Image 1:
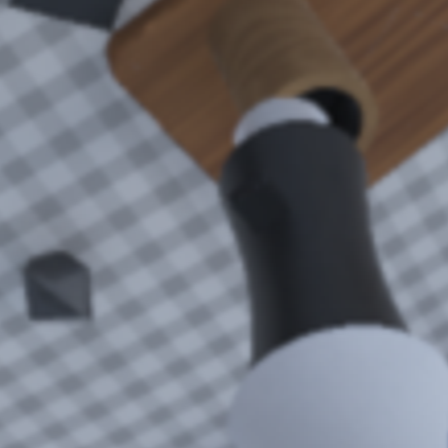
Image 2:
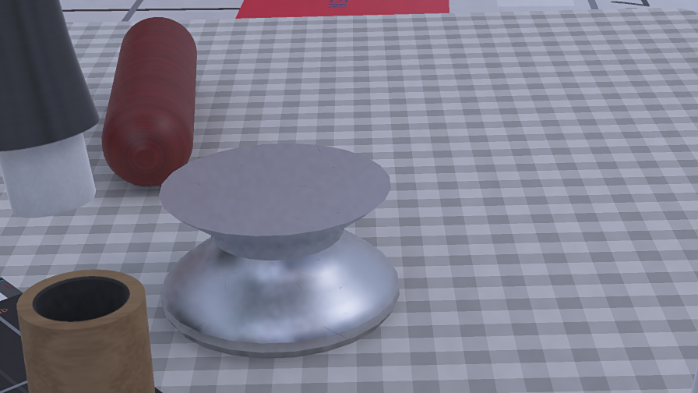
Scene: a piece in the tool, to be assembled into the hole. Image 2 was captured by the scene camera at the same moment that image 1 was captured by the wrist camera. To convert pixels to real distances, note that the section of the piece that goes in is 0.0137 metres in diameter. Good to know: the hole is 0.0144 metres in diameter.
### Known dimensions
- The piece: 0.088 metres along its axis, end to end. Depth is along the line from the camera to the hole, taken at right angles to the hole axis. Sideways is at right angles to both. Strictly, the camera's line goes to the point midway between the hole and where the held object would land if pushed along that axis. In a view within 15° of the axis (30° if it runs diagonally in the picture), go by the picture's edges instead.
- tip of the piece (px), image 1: (282, 137)
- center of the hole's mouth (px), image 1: (318, 128)
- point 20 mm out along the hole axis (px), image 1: (360, 199)
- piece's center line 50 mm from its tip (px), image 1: (335, 376)
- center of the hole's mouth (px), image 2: (81, 298)
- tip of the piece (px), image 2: (54, 203)
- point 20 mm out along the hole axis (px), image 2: (67, 181)
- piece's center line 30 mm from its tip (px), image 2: (10, 21)
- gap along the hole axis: 12 mm
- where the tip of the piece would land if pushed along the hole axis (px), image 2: (62, 268)
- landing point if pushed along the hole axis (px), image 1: (261, 97)
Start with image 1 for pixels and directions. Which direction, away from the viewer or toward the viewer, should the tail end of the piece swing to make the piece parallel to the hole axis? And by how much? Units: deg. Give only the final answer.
away, 5 degrees
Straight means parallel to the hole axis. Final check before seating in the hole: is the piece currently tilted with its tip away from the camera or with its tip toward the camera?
It is tilted with its tip 5° away from the camera.
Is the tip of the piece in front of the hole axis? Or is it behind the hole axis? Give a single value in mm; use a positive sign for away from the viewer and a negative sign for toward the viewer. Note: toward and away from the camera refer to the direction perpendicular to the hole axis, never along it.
-10
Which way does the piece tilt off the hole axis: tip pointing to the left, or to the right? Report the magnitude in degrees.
right, 8 degrees
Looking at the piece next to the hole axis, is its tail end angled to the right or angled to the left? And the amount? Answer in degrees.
left, 8 degrees
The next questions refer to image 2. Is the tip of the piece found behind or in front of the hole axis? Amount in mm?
behind, 11 mm
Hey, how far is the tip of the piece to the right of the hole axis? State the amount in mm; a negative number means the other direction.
-2
